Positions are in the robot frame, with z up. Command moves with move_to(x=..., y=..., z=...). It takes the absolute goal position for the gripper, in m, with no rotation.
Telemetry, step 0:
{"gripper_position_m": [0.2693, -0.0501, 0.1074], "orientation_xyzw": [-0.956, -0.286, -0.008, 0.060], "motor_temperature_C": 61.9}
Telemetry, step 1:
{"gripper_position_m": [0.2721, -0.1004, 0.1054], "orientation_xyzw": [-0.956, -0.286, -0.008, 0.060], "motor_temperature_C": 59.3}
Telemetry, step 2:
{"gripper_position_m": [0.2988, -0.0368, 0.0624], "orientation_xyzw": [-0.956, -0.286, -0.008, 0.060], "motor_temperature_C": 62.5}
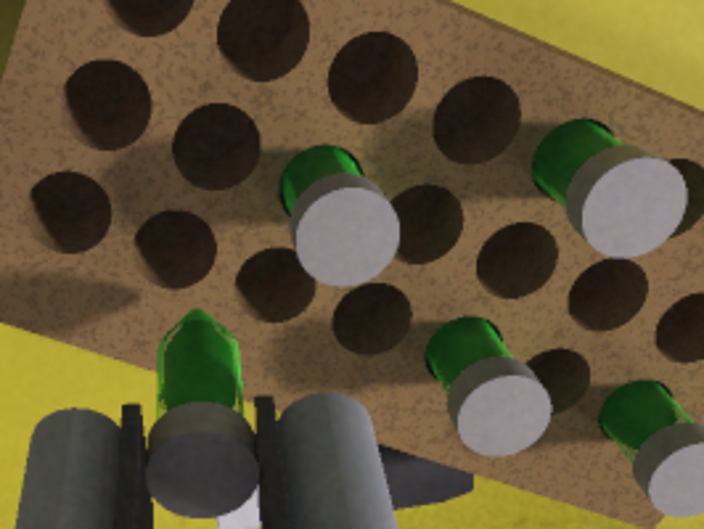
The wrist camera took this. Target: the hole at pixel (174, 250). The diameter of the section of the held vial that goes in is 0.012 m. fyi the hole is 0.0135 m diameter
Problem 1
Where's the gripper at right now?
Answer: [0.2988, -0.0368, 0.0624]

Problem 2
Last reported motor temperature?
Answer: 62.5 C

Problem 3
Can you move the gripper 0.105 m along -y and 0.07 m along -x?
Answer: move_to(x=0.2288, y=-0.1418, z=0.0624)
